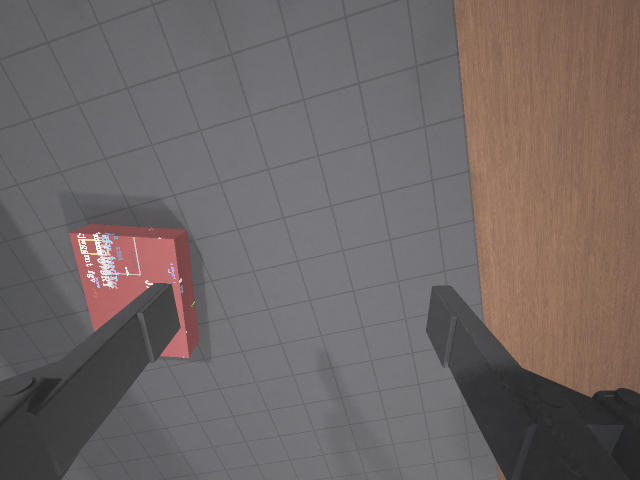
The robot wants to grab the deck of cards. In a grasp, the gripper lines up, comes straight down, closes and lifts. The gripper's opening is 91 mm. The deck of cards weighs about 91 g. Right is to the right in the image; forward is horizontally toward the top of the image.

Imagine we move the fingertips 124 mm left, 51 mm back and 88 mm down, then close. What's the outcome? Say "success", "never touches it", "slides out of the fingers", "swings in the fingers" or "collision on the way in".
success

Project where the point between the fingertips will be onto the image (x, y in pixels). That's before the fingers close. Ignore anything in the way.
(138, 296)
